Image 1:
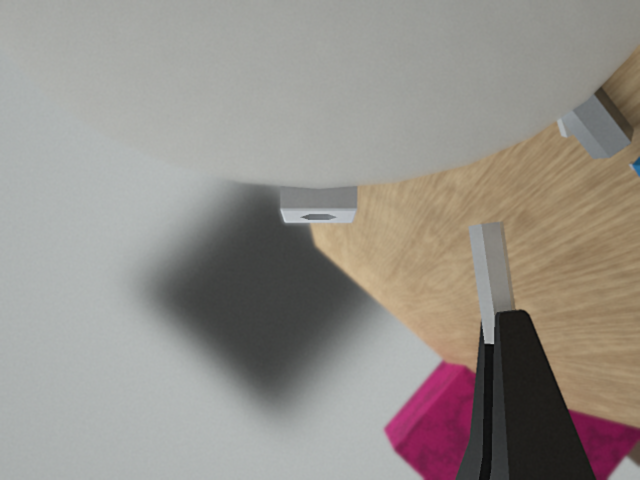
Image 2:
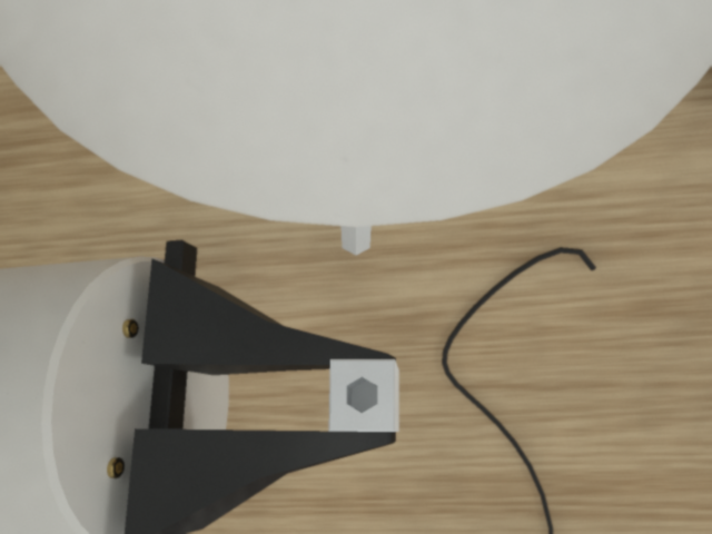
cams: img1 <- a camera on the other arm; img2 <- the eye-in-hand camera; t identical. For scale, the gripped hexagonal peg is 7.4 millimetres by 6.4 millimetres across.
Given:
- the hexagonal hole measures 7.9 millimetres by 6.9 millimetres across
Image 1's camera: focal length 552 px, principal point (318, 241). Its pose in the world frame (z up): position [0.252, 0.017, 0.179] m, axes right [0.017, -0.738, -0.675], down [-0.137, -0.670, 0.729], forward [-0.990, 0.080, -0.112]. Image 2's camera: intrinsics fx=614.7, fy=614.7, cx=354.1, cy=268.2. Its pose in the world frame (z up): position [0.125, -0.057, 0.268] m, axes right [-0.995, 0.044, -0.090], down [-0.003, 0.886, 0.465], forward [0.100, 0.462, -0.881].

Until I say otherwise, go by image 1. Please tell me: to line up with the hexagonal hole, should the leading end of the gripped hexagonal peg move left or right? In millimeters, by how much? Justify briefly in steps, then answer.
Tip at (485, 223), hexagonal hole at (318, 217)
Gap along the axis ≈ 1.7 mm
Pushed straight in, it lands at (485, 215)
Its miss has a component of 166.6 px right
Scale that way ≈ 4.79 px/mm
Offset = 166.6 / 4.79 = 34.8 mm
Final answer: Left, 34.8 mm

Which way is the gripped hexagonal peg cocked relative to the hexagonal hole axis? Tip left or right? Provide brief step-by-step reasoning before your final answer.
Tip at (485, 223)
10 mm back along its center line: (492, 271)
If it were straight, that would be at (487, 271)
The difference has a component of 5.5 px right
At about 4.99 px/mm, that's 5.5 / 4.99 = 1.1 mm
Its rear end leans asin(1.1 / 10) = 6° that way, so its tip points left
Final answer: Left

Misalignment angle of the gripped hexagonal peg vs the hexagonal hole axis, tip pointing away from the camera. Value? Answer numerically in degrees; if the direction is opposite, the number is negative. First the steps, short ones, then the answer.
If it were straight, the gripped hexagonal peg would be seen about 80° from end-on
It's seen about 88° from end-on
Its rear end leans 88 - 80 = 8° away from the camera, so its tip points toward the camera
Final answer: -8
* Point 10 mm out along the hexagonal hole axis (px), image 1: (318, 264)
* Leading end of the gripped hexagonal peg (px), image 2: (356, 240)
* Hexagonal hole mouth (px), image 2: (361, 394)
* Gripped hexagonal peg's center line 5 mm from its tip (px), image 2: (356, 231)
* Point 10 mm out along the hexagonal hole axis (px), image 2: (357, 391)
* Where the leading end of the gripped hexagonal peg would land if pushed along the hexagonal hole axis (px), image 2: (356, 242)
